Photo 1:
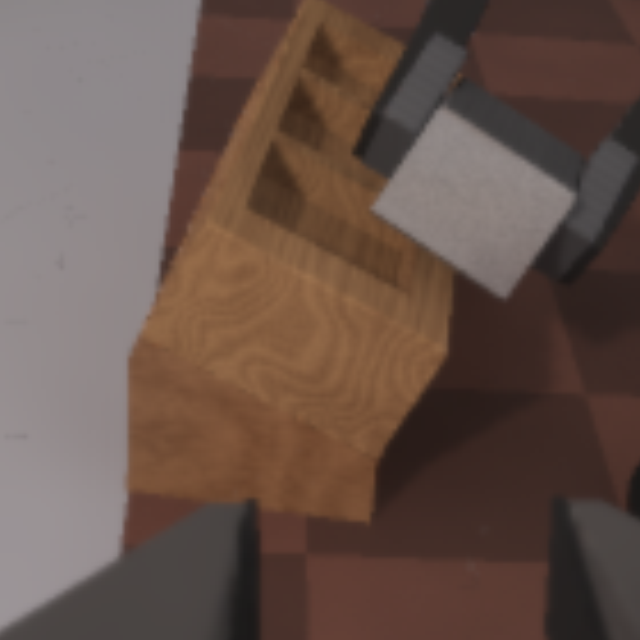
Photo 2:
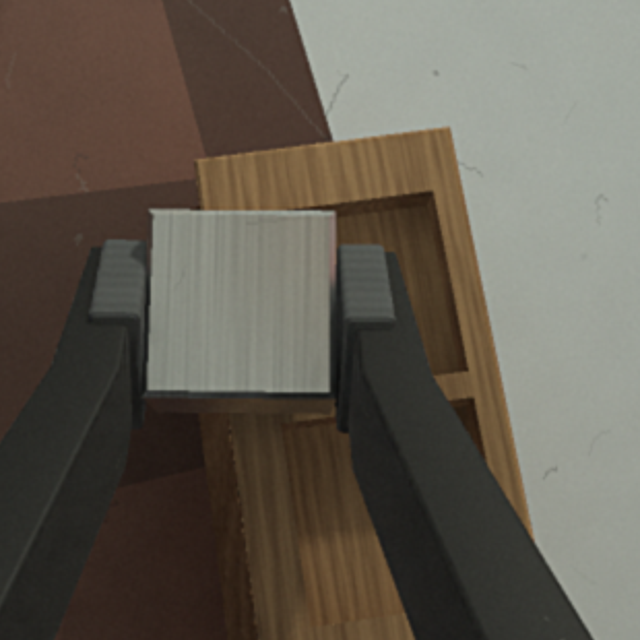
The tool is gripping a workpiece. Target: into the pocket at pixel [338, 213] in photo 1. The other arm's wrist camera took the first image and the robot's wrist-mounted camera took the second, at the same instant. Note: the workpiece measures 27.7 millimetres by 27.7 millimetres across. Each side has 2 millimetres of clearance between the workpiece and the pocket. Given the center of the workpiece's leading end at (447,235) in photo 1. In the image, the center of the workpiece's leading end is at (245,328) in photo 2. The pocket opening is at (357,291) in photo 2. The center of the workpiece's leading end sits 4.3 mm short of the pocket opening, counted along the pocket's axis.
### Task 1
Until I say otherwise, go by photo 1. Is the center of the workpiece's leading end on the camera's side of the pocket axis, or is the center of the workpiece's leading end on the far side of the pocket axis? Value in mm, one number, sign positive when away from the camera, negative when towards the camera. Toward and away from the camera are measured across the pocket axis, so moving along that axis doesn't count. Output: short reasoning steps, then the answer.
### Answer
Photo 1: leading end at (447,235), pocket at (338,213)
Photo 2: leading end at (245,328), pocket at (357,291)
Let g be the gap along the axis, d the offset away from photo 1's camera, and s the offset to the right in photo 1
s ≈ 18.5 mm
In photo 1 it looks 6.7 mm out along the axis: 0.91 g + 0.41 d - 0.01 s = 6.7
In photo 2 it looks -11.0 mm out along the axis: 0.28 g - 0.92 d - 0.28 s = -11.0
Solving: g = 4.1 mm, d = 7.6 mm
So: 7.6
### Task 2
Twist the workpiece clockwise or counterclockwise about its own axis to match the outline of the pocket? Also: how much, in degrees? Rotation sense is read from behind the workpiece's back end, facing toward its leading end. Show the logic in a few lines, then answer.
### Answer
Across its leading end, its midline runs from (387,195) to (506,275)
Matched to the pocket, that would run from (386,199) to (507,271)
So it's rolled about 9° clockwise
So: counterclockwise, 9°
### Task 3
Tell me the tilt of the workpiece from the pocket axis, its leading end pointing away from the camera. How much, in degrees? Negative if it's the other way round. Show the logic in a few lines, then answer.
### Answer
If it were straight, the workpiece would be seen about 67° from end-on
It's seen about 71° from end-on
Its back end leans 71 - 67 = 4° away from the camera, so its leading end points towards the camera
So: -4
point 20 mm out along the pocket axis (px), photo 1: (393,122)
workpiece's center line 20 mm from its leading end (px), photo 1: (508,146)
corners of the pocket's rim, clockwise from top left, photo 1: (272,137), (422,219), (410,296), (244,207)
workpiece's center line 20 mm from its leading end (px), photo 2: (240,305)
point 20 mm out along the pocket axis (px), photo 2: (367,256)
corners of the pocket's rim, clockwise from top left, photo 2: (249,214), (433,190), (468,371), (277,397)
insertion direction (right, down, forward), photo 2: [0.00, 0.30, 0.95]
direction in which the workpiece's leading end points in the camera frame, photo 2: [0.04, 0.23, 0.97]
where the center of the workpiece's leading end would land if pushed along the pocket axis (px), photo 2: (245,334)
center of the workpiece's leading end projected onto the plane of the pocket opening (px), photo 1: (435,253)
